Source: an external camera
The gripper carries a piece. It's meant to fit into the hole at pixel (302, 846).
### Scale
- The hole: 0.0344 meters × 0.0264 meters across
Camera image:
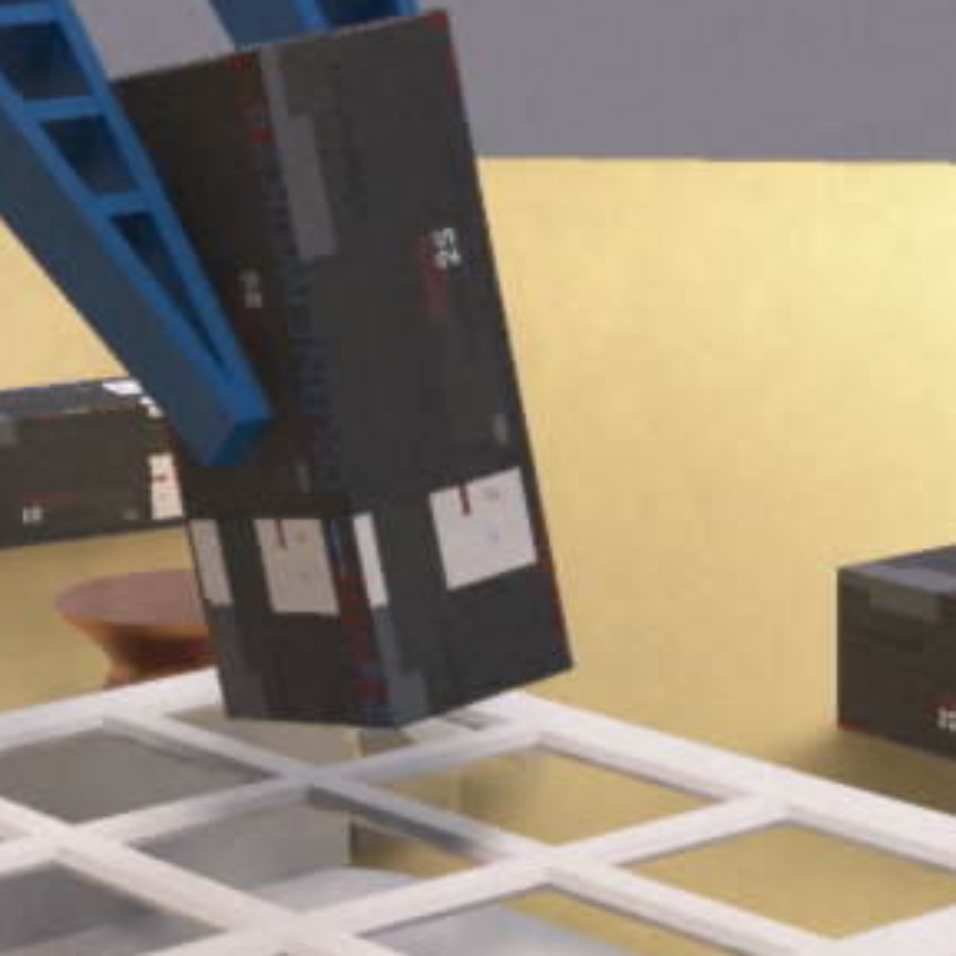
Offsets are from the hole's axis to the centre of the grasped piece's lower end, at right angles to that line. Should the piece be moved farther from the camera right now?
No
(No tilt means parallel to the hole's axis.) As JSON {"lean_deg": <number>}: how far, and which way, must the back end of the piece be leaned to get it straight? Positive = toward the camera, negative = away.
{"lean_deg": 4}
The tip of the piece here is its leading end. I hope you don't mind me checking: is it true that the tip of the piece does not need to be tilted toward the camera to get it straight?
Yes
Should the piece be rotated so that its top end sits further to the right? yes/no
yes
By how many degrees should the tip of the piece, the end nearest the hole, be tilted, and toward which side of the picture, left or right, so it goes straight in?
10° to the left
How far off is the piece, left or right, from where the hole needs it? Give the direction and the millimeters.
11.0 mm right
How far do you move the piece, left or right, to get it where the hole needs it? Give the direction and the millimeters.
11.0 mm left
